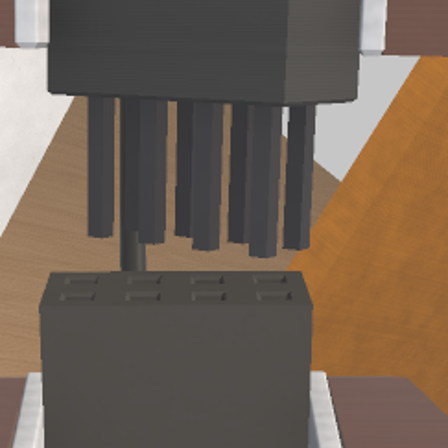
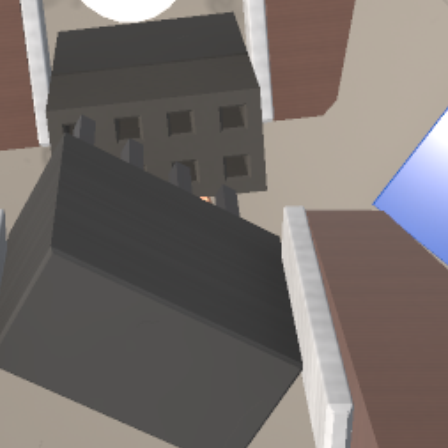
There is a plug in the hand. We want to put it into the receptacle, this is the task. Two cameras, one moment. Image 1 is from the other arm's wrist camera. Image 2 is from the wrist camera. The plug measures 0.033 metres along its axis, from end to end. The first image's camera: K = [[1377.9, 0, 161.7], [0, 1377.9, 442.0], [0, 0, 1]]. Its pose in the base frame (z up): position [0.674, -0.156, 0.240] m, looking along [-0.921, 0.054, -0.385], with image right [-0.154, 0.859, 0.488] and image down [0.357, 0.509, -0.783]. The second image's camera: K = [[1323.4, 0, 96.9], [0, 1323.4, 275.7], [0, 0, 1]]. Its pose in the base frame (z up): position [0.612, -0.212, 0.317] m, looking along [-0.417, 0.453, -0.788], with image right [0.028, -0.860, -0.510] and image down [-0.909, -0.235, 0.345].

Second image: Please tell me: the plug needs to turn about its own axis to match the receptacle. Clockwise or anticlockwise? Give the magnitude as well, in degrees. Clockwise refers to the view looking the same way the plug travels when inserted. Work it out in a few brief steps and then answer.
Across its tip, its midline runs from [65, 143] to [219, 217]
Matched to the receptacle, that would run from [57, 189] to [230, 172]
So it's rolled about 34° clockwise
=> Anticlockwise, 34 degrees
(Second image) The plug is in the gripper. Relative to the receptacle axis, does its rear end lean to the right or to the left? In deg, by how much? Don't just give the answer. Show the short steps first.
Tip at [143, 180]
30 mm back along its center line: [144, 347]
If it were straight, that would be at [151, 320]
The difference has a component of 8.7 px to the left
At about 13.16 px/mm, that's 8.7 / 13.16 = 0.7 mm
Its rear end leans asin(0.7 / 30) = 1° that way, so its tip points to the right
=> Left, 1 degree
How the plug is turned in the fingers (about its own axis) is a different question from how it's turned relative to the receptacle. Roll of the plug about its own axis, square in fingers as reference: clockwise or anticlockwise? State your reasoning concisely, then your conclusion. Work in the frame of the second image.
Across its tip, its midline runs from [65, 143] to [219, 217]
Square in the fingers, that would run from [56, 181] to [230, 179]
So it's rolled about 29° clockwise
=> Clockwise
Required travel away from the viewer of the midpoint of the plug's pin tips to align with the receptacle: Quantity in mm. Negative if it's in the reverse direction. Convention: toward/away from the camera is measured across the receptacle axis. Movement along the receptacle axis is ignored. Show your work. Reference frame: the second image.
The second image: tip at [143, 180], receptacle at [157, 151]
The first image: tip at [196, 242], receptacle at [175, 287]
Let g be the gap along the axis, d the offset away from the second image's camera, and s the offset to the right in the second image
s ≈ -1.6 mm
In the second image it looks 2.7 mm out along the axis: 0.33 g + 0.94 d + 0.02 s = 2.7
In the first image it looks 3.6 mm out along the axis: 0.97 g + 0.25 d + 0.01 s = 3.6
Solving: g = 3.3 mm, d = 1.8 mm
=> -1.8
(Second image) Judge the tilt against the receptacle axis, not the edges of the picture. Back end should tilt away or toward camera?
toward
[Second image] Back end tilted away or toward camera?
away
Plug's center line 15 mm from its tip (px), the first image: [201, 46]
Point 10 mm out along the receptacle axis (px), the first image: [175, 160]
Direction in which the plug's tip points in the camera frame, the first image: [-0.02, 0.96, 0.29]
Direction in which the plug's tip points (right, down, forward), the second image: [0.03, -0.49, 0.87]
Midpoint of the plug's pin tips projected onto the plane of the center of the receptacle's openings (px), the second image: [142, 169]
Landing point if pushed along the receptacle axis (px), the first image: [196, 282]
